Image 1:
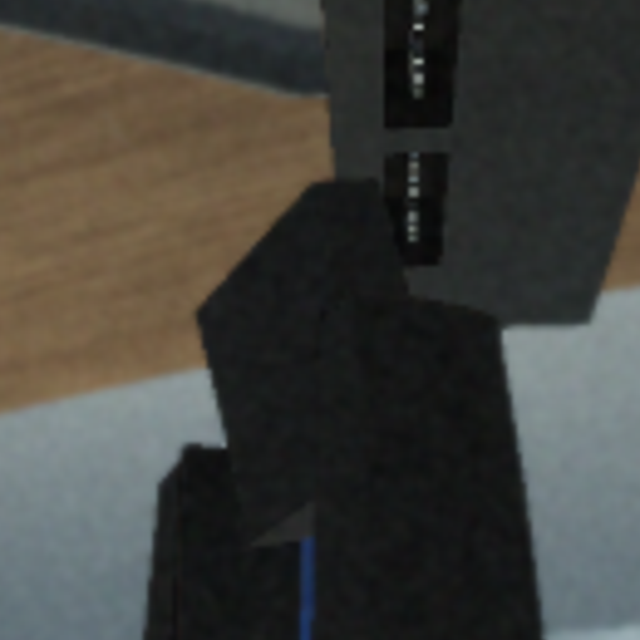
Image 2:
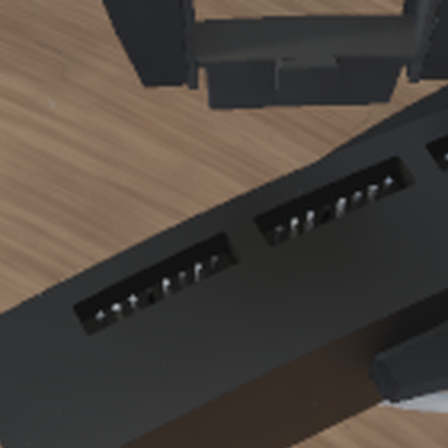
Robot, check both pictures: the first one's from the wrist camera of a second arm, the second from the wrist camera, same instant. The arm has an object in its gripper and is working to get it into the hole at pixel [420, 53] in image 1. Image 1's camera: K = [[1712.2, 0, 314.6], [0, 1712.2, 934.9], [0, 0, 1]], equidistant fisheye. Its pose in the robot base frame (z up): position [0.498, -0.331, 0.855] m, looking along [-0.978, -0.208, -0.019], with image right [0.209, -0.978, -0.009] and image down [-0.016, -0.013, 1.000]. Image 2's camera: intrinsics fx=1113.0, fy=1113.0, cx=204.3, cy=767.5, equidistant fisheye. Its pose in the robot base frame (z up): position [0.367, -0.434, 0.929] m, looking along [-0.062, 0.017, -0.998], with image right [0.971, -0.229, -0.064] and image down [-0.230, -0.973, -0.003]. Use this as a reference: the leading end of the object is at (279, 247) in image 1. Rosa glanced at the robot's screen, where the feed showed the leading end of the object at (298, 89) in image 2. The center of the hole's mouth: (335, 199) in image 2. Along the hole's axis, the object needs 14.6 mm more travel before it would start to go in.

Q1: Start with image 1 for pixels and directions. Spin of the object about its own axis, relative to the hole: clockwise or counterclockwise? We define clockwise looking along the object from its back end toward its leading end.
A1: Clockwise
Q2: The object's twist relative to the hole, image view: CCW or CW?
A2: CW
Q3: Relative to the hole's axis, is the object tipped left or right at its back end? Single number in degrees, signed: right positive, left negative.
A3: +9.8
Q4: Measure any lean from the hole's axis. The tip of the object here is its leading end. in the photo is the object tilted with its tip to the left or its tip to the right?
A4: left
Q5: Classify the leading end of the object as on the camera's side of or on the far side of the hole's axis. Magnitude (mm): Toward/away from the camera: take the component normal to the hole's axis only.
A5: Far side, 0.5 mm
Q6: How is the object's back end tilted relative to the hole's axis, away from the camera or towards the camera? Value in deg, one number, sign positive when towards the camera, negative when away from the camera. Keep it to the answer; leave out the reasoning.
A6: -5.6
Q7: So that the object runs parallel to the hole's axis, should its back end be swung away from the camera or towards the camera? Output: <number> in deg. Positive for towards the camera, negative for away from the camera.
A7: +5.6
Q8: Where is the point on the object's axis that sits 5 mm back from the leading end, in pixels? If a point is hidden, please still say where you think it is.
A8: (296, 314)
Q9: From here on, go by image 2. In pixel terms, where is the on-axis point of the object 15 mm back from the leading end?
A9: (304, 47)
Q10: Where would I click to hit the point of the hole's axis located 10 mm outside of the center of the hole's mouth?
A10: (341, 167)
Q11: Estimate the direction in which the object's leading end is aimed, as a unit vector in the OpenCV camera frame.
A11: [0.03, -0.25, 0.97]
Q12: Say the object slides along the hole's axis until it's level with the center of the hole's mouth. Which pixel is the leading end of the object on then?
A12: (293, 142)
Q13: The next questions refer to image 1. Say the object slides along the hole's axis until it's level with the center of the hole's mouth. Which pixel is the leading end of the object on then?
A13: (268, 67)
